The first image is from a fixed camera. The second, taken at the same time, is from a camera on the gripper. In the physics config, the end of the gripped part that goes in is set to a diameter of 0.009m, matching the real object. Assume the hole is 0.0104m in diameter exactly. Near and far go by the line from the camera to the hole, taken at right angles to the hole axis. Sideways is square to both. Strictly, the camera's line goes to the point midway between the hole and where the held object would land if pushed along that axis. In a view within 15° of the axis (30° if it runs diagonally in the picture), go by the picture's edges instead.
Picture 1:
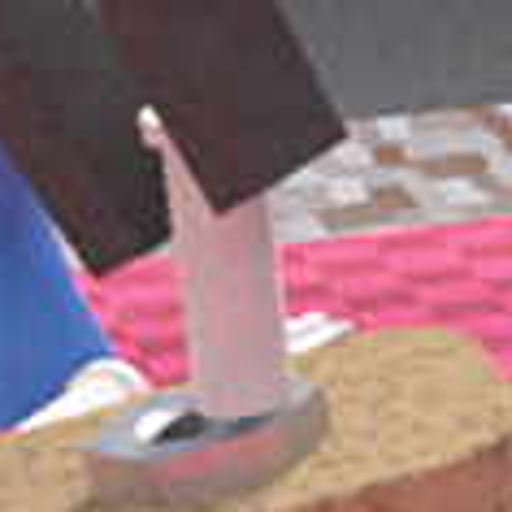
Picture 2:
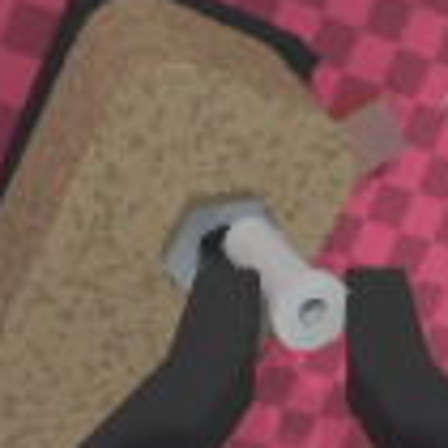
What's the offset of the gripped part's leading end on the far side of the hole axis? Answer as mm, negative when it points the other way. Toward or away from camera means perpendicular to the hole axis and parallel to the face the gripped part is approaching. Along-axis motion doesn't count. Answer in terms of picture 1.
-1.7
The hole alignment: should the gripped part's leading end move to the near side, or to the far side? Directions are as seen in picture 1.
Far side
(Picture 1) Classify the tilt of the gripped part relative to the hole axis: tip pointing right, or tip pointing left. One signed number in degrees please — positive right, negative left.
-8
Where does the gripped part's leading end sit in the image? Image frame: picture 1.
(245, 401)
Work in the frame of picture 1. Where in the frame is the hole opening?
(201, 416)
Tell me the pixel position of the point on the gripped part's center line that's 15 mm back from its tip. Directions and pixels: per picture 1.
(225, 240)
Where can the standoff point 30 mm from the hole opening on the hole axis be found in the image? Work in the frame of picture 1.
(116, 97)
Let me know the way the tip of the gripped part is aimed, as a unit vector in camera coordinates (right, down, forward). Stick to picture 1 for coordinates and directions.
[0.09, 0.95, 0.29]
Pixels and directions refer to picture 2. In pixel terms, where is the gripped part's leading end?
(249, 240)
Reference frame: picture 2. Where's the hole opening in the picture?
(228, 254)
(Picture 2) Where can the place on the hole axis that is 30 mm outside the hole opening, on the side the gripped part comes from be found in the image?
(277, 360)
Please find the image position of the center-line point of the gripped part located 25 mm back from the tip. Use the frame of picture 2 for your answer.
(307, 306)
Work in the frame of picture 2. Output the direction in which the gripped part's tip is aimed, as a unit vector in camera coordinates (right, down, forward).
[-0.40, -0.32, 0.86]
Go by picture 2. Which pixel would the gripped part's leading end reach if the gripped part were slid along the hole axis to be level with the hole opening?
(248, 238)
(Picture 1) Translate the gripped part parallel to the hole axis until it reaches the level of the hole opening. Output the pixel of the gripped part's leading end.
(247, 409)
